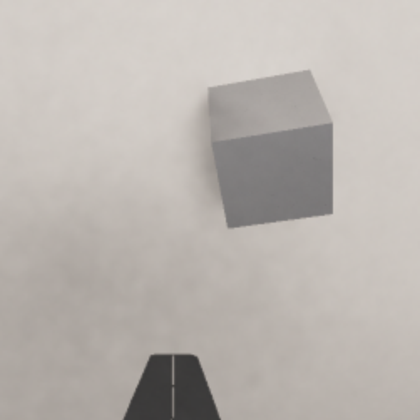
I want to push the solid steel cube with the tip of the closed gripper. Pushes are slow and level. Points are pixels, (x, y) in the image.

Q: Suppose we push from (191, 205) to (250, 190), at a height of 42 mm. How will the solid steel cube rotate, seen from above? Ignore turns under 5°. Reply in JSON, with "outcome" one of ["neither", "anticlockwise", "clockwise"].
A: {"outcome": "anticlockwise"}
